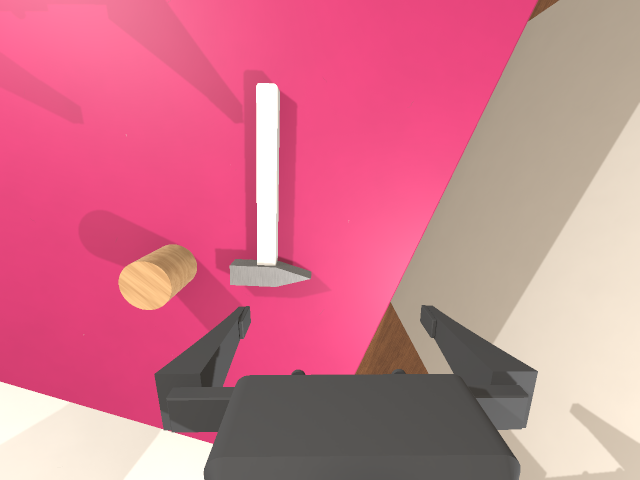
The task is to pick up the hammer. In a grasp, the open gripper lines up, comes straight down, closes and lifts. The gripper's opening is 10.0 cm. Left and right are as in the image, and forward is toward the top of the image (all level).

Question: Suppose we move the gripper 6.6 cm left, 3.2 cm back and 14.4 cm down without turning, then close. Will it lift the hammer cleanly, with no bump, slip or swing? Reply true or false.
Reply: true

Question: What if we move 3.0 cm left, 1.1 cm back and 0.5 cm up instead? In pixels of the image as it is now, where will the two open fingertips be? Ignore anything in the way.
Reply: (199, 335) and (370, 334)

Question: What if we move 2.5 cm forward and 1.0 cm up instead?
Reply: (243, 280) and (430, 279)

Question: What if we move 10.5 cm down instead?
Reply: (275, 258) and (382, 258)

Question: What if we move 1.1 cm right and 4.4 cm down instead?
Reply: (278, 284) and (414, 283)
